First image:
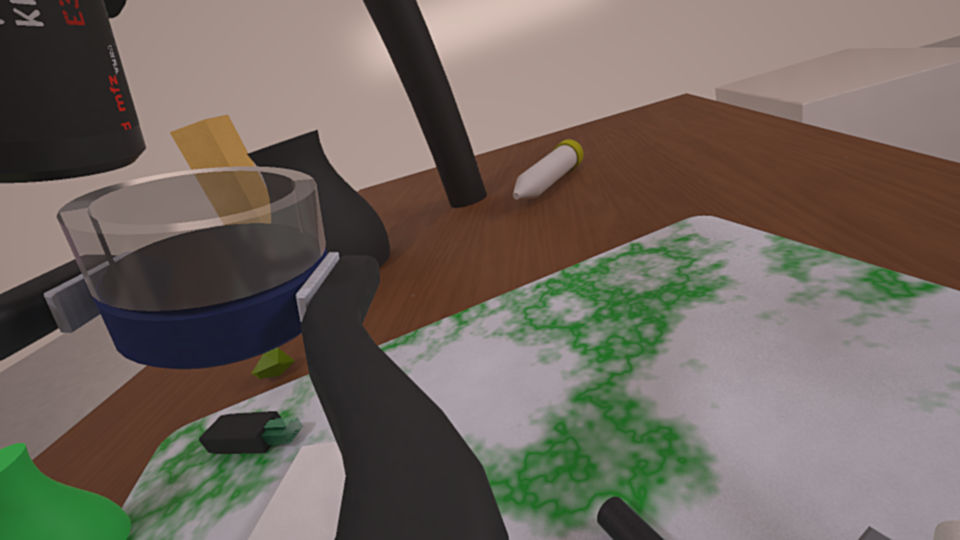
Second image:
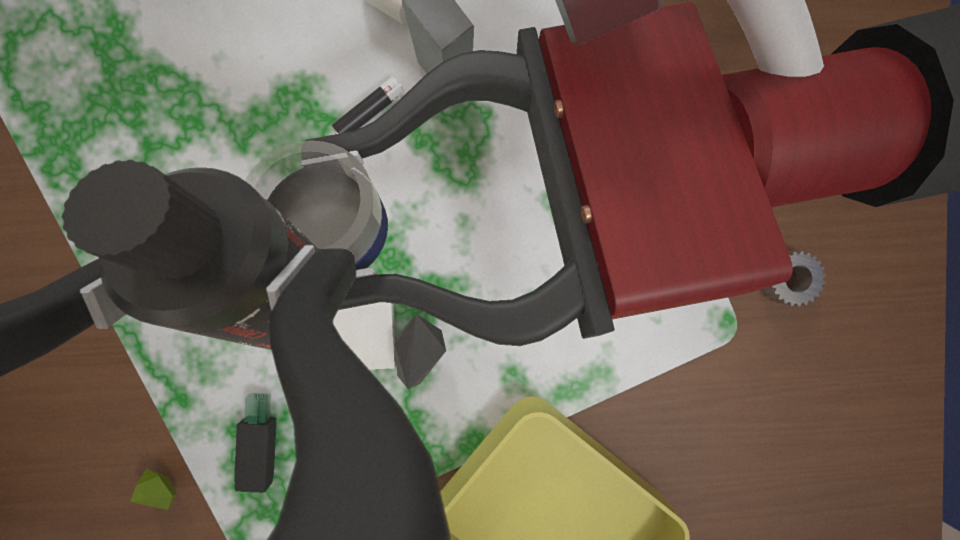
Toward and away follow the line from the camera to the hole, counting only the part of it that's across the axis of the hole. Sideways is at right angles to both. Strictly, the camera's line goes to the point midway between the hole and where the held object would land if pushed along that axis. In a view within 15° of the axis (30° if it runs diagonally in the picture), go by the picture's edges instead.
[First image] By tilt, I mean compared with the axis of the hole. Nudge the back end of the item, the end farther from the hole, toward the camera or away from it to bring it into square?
Away from it

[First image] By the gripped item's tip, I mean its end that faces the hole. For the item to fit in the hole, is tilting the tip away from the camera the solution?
No

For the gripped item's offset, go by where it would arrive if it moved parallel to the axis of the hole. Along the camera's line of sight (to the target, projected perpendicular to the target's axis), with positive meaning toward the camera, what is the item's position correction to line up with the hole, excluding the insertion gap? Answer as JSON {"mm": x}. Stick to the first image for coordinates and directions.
{"mm": 20.7}

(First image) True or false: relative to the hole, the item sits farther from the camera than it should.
True

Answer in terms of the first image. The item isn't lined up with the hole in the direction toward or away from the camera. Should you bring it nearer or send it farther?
Nearer

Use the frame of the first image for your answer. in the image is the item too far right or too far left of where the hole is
too far left

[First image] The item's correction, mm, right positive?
18.0 mm

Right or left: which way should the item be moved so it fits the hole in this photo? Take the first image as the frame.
right
